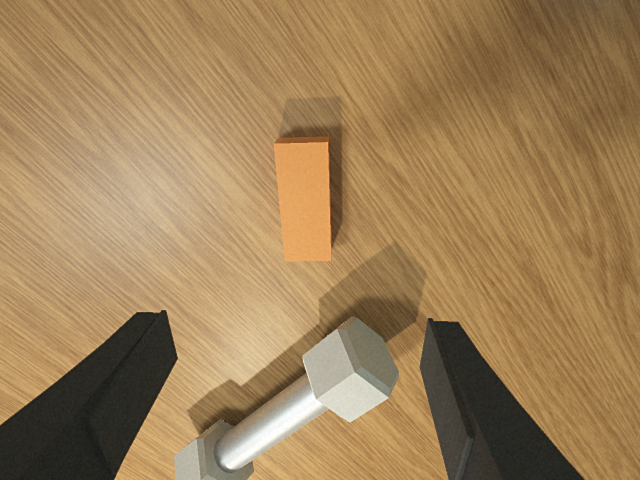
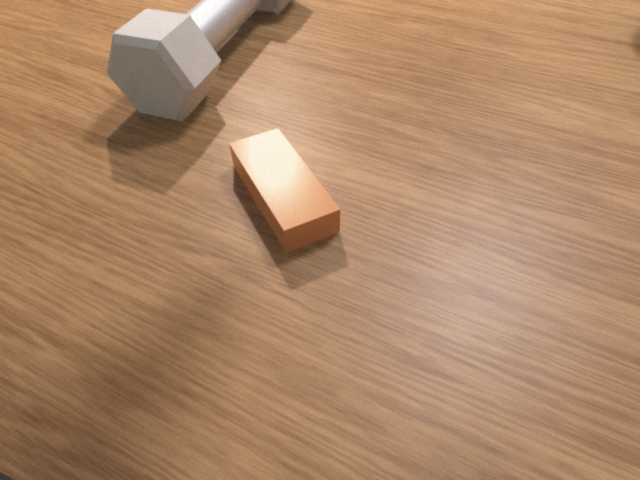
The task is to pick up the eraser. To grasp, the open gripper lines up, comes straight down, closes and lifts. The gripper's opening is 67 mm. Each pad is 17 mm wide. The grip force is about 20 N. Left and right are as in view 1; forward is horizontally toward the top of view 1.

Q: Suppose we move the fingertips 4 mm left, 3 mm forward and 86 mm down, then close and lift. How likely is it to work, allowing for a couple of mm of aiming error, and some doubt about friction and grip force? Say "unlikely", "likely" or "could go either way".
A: could go either way
